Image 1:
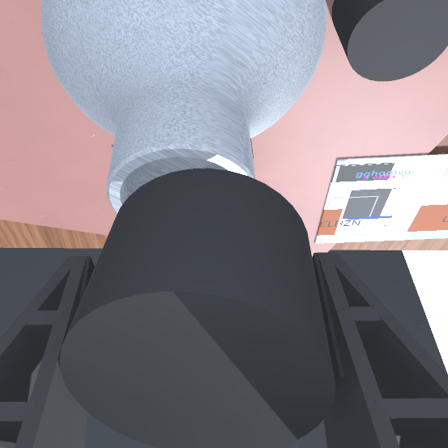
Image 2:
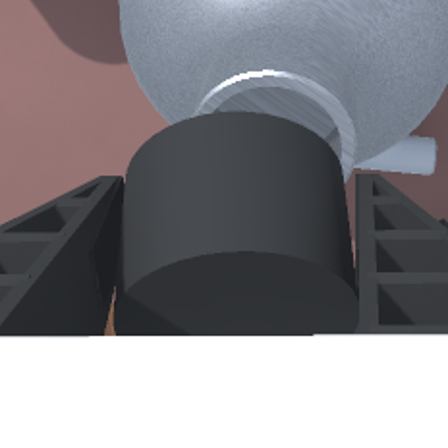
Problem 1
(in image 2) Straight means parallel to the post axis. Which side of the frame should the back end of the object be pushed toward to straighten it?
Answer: Left

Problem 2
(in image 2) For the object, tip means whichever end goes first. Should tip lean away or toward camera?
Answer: away

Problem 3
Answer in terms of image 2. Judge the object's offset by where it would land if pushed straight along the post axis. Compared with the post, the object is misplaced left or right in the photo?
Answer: Left

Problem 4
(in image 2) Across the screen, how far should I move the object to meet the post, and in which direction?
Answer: 4.8 mm to the right

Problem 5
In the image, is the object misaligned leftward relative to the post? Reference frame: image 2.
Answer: Yes
